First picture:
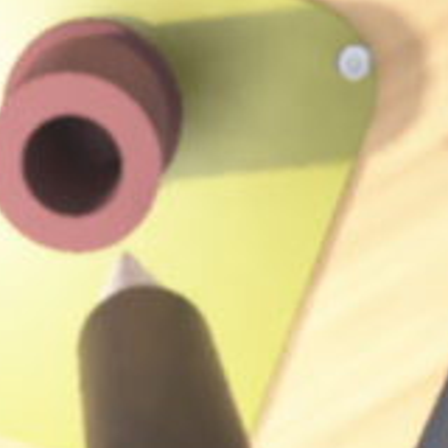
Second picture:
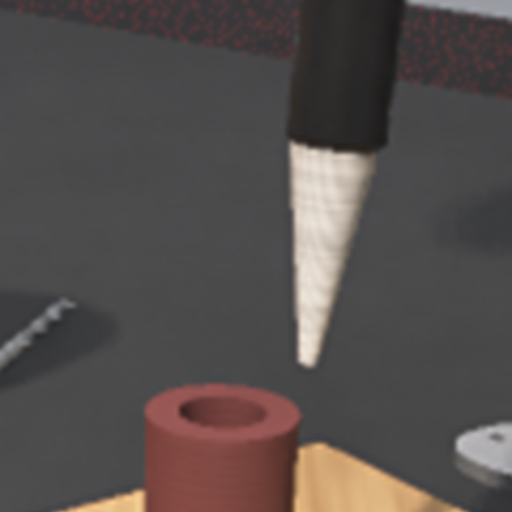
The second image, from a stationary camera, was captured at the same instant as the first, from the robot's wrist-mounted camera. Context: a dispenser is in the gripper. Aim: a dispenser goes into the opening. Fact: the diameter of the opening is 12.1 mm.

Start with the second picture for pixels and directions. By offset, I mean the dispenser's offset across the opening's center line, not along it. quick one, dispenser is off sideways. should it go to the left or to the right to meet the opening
to the left
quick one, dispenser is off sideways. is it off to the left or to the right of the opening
to the right
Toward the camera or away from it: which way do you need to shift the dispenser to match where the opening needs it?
Toward
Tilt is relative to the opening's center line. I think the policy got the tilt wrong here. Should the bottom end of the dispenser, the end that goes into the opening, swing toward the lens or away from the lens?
away
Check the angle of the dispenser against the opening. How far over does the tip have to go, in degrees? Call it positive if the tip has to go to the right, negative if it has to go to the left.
+4°
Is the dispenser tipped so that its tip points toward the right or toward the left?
Its tip points toward the left.
